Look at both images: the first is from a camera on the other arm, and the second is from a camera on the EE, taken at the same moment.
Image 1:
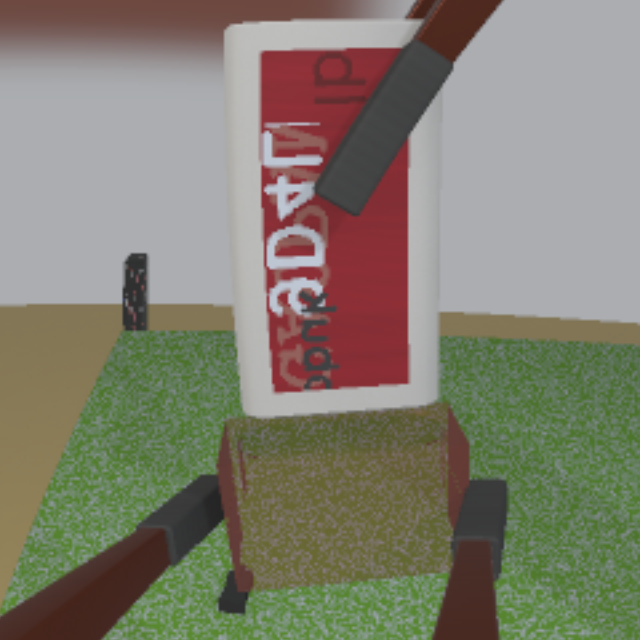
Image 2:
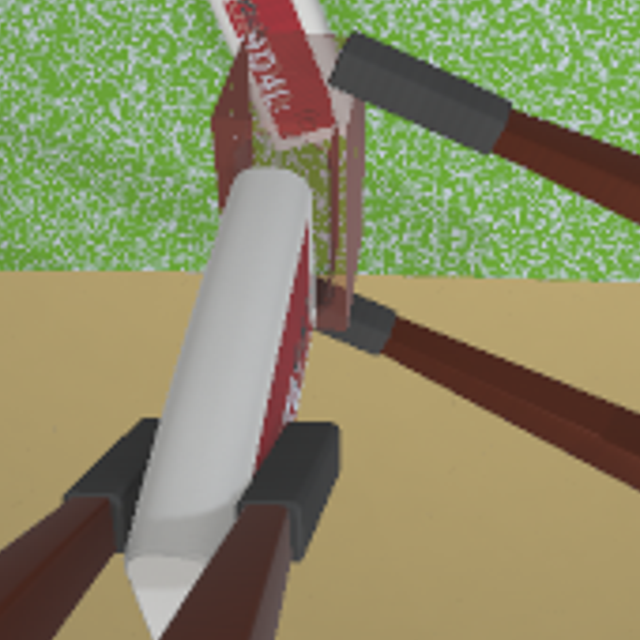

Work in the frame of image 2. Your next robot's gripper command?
It's lined up and straight, so slide it straight in.
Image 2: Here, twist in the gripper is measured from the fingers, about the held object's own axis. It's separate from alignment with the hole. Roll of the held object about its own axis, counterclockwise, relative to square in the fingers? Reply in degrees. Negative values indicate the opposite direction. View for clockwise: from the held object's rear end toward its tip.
-6
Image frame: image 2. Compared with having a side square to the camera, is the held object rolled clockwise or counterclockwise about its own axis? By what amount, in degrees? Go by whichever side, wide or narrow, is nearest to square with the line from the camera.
Counterclockwise, 13 degrees
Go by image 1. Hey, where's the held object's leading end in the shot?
(340, 401)
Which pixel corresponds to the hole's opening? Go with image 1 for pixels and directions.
(340, 431)
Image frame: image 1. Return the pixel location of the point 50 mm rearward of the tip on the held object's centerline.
(333, 129)
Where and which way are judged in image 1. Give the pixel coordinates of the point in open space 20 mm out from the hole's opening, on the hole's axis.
(334, 329)
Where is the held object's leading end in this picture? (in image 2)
(276, 254)
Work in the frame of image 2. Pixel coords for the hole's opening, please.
(283, 233)
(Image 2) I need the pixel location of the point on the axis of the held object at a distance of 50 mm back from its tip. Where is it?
(217, 508)
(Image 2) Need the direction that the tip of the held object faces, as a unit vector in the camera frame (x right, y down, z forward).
[0.03, -0.75, 0.66]
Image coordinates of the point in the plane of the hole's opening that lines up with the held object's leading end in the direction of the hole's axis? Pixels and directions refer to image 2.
(282, 230)
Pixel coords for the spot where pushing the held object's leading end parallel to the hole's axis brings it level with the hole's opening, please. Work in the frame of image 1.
(342, 430)
